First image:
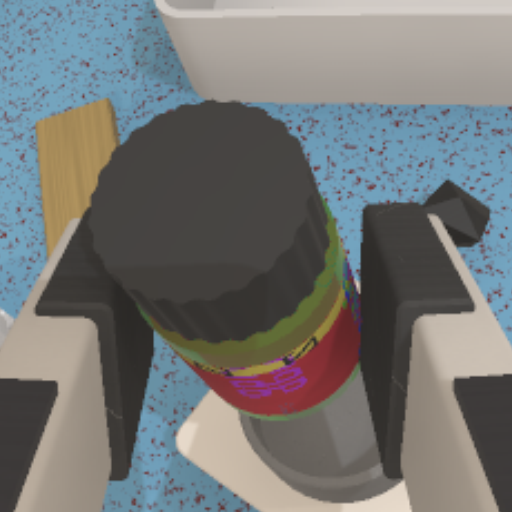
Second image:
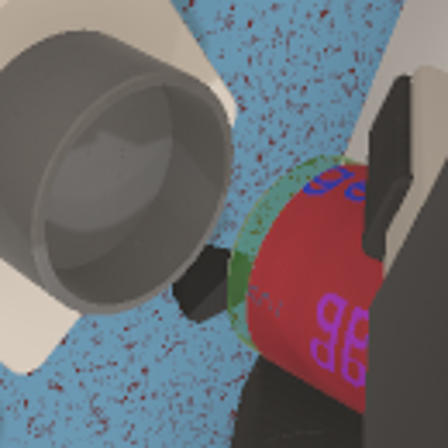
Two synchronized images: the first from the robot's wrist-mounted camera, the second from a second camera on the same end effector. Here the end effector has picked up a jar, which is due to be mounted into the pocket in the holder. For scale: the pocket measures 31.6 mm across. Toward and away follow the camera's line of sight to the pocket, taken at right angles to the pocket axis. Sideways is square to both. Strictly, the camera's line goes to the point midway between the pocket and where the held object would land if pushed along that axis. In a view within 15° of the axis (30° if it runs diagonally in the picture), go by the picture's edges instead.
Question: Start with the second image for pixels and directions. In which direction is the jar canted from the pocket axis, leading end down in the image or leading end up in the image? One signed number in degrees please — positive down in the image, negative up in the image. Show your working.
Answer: Leading end at (292, 249)
10 mm back along its center line: (355, 281)
If it were straight, that would be at (355, 283)
The difference has a component of 1.3 px up in the image
At about 8.59 px/mm, that's 1.3 / 8.59 = 0.2 mm
Its rear end leans asin(0.2 / 10) = 1° that way, so its leading end points down in the image
=> 1
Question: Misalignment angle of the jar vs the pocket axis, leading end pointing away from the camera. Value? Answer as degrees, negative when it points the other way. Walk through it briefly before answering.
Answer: Leading end at (292, 249)
10 mm back along its center line: (355, 281)
If it were straight, that would be at (355, 283)
The difference has a component of 0.7 px toward the camera
At about 4.53 px/mm, that's 0.7 / 4.53 = 0.2 mm
Its rear end leans asin(0.2 / 10) = 1° that way, so its leading end points away from the camera
=> 1
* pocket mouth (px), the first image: (333, 392)
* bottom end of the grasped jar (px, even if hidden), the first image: (285, 342)
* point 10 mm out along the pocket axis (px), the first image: (325, 376)
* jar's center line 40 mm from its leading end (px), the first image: (213, 223)
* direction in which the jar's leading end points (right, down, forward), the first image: [0.24, 0.56, 0.79]
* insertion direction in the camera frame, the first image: [0.23, 0.57, 0.79]
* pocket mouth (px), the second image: (140, 197)
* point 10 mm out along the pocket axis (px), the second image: (191, 227)
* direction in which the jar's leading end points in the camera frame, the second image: [-0.79, -0.26, 0.56]
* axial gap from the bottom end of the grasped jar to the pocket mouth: 25.9 mm
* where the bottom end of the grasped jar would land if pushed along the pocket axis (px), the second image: (151, 169)
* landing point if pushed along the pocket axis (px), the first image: (311, 390)
